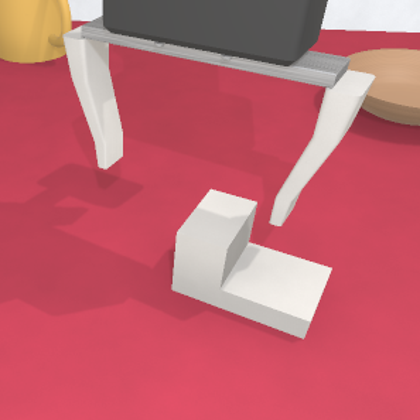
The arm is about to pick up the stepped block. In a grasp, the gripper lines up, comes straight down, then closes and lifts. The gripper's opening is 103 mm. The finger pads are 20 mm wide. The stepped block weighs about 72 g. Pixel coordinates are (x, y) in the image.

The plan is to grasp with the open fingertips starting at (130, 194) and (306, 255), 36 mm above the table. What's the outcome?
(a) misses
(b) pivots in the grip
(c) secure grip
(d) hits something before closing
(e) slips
c
